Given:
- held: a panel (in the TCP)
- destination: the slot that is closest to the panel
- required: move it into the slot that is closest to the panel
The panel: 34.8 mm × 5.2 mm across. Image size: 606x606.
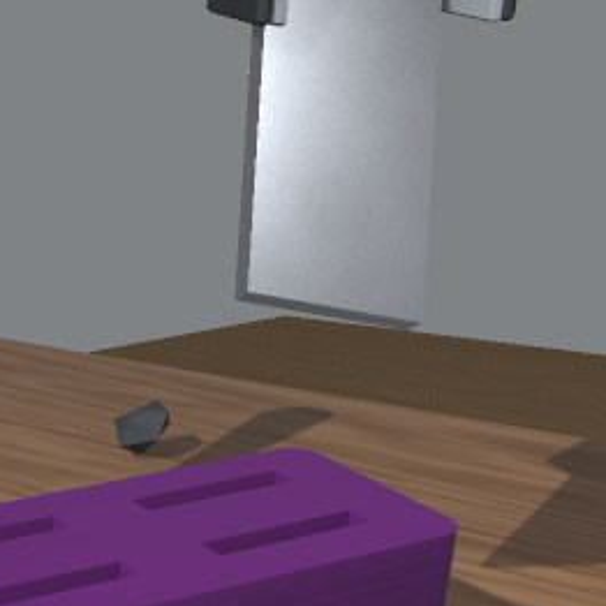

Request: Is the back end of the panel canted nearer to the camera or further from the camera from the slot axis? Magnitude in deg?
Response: further, 32.3°

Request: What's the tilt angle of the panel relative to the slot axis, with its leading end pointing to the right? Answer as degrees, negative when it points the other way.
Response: 2.5

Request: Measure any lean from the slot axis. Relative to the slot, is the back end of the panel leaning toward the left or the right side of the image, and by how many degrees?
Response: Toward the left side, 2.5 degrees

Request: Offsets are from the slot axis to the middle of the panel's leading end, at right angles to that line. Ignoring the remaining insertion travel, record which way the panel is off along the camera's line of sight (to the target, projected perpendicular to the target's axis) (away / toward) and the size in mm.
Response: Toward, 3.6 mm

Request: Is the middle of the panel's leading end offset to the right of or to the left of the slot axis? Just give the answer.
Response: right

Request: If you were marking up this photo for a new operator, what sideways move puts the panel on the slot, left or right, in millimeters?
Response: Left, 3.4 mm

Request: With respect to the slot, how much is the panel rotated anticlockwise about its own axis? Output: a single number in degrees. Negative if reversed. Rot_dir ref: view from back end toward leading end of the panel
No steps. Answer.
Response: -12.6

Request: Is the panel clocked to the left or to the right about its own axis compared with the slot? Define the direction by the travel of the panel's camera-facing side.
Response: left

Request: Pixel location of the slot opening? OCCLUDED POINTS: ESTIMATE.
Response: x=287, y=532

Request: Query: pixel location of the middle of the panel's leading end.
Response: x=329, y=312

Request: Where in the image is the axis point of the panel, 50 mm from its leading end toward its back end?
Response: x=346, y=39

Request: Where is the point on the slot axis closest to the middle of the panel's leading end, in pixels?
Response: x=310, y=305

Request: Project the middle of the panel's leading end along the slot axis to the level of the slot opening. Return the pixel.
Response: x=304, y=540
